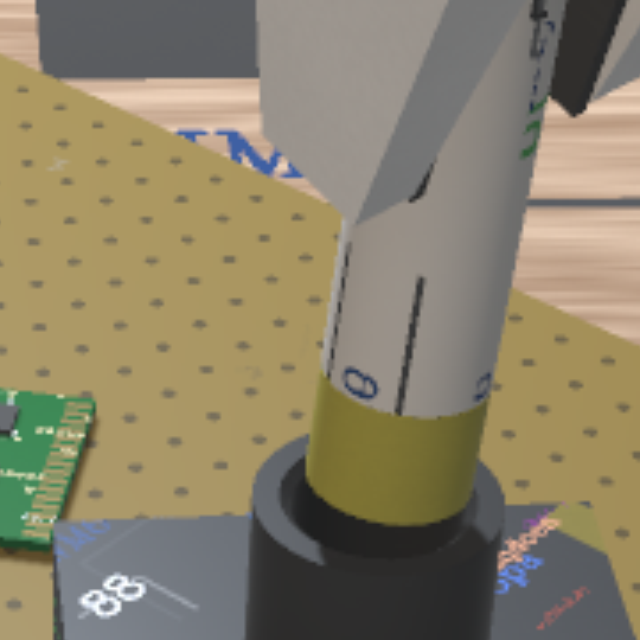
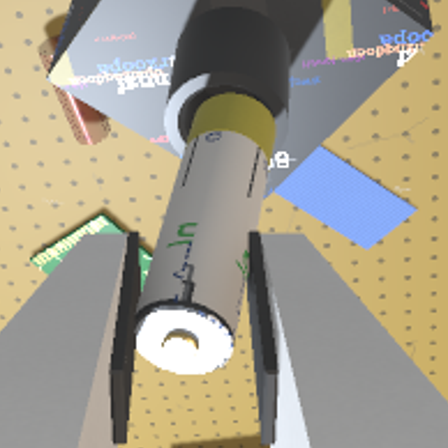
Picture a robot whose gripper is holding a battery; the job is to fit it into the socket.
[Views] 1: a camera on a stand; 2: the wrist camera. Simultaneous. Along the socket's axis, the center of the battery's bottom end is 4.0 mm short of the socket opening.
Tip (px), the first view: [387, 481]
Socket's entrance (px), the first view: [378, 497]
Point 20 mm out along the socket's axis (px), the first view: [395, 301]
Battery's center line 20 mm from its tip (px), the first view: [423, 274]
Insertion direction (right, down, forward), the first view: [-0.04, 0.77, 0.64]
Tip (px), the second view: [234, 127]
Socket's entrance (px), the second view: [226, 124]
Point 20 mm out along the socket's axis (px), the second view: [219, 198]
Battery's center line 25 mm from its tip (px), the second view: [211, 222]
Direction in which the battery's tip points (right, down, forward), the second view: [0.18, -0.70, 0.69]
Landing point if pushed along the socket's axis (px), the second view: [236, 113]
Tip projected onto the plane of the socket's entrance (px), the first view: [384, 519]
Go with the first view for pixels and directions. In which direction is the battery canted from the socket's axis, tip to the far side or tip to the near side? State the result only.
Near side
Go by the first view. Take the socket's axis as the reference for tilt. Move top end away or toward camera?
toward
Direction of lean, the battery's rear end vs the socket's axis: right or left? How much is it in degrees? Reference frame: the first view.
Right, 4.1 degrees
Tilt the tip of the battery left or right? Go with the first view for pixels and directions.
Right
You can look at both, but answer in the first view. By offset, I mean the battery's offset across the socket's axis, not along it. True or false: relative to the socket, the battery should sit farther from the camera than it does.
True
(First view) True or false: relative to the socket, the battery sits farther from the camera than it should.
False
